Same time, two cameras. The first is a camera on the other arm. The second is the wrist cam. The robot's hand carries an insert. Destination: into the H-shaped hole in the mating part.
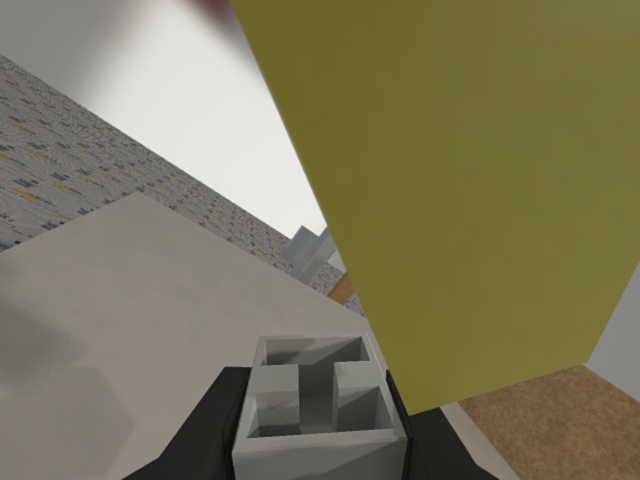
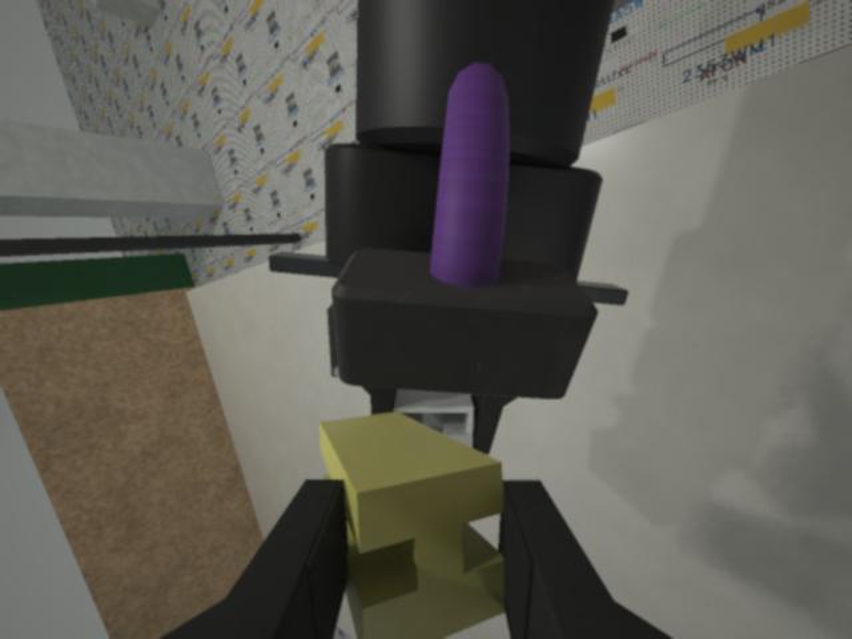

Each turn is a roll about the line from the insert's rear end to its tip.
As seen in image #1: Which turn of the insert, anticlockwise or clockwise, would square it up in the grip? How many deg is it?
clockwise, 3.5°
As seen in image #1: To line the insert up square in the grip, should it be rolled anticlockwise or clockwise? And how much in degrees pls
clockwise, 3.5°
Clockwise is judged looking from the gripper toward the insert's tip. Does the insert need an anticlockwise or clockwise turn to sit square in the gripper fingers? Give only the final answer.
clockwise
